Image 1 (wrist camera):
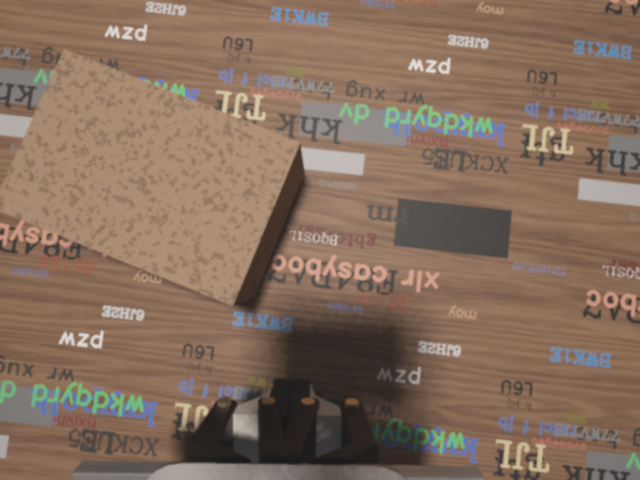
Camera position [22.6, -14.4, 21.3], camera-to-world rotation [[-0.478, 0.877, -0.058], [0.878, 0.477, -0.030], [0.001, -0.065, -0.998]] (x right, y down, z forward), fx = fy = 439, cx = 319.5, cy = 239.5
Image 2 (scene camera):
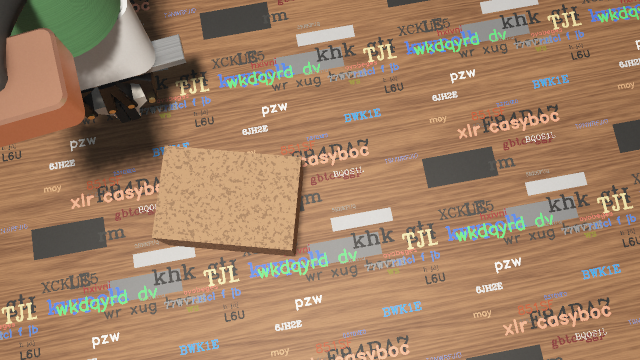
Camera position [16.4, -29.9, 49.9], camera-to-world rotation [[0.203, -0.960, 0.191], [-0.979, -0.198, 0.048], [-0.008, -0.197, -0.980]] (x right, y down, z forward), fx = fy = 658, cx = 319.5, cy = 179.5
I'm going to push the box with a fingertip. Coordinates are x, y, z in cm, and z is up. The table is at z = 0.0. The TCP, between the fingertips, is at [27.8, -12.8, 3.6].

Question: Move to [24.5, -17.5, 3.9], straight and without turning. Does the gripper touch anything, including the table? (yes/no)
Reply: yes
